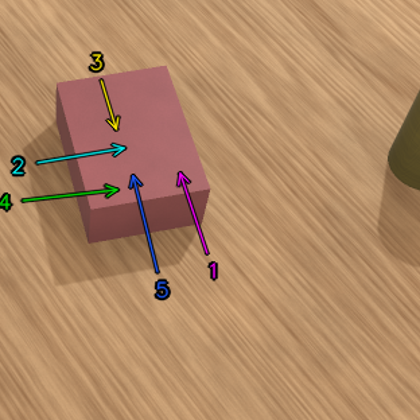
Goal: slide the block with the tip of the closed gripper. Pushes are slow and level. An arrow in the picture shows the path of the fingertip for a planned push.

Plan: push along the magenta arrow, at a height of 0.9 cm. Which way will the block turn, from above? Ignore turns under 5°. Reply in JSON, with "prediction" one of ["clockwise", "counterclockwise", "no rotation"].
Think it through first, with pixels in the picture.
The push goes from [207, 253] to [180, 173].
In the picture, it goes mostly up.
The center of mass is at [128, 152]. Projected to the push's height, it's at [127, 160].
The push's line passes right of the center of mass.
Pushing up, right of the center of mass, turns it counterclockwise.
Answer: {"prediction": "counterclockwise"}
